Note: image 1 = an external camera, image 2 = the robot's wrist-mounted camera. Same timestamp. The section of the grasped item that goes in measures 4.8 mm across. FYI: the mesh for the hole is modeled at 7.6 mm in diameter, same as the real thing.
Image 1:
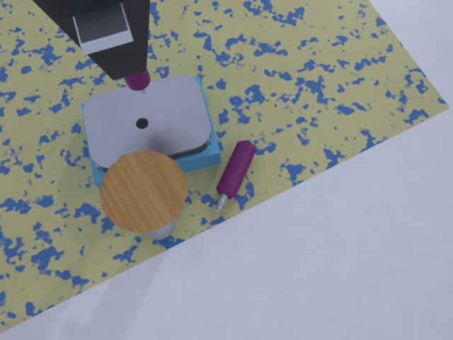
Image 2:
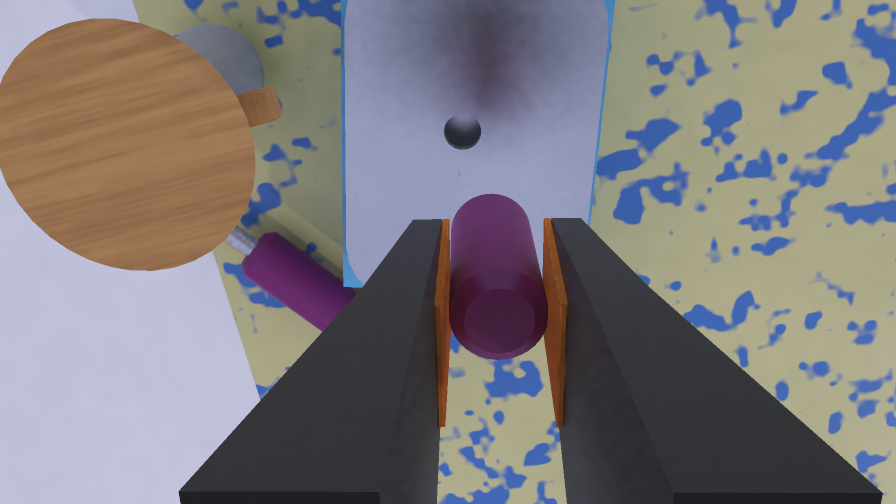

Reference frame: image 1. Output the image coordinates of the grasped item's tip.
(144, 93)

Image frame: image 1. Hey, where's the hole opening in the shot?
(142, 123)

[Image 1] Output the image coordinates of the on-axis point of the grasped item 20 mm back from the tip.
(136, 74)

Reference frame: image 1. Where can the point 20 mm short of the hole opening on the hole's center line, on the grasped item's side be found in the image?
(136, 107)

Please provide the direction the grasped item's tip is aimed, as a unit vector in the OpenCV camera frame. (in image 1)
[0.08, 0.37, 0.93]

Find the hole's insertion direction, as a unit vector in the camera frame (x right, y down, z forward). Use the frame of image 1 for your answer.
[0.02, 0.37, 0.93]

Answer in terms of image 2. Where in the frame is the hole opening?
(462, 131)

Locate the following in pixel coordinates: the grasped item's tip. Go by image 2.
(488, 205)

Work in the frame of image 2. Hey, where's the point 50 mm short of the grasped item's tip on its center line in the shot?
(499, 321)

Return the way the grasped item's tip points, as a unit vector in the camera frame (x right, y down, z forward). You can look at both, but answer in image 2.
[0.01, -0.35, 0.94]

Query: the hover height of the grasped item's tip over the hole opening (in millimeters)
24.6 mm

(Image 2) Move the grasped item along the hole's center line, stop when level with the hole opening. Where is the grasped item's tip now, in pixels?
(486, 162)

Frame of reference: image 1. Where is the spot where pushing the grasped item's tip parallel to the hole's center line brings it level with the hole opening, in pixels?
(150, 113)

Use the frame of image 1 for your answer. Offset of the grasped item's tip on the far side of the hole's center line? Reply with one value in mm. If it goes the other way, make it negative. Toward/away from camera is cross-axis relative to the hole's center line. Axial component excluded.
4.7

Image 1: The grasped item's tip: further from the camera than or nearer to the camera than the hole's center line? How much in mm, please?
further, 4.7 mm

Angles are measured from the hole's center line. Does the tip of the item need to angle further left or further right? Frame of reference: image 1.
Further left

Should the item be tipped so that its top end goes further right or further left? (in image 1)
right

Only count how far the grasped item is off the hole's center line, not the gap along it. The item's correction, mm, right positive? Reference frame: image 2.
-5.1 mm

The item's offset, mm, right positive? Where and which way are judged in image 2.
5.1 mm

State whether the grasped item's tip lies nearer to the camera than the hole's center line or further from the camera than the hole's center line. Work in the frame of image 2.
further

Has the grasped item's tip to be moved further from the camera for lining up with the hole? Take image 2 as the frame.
no
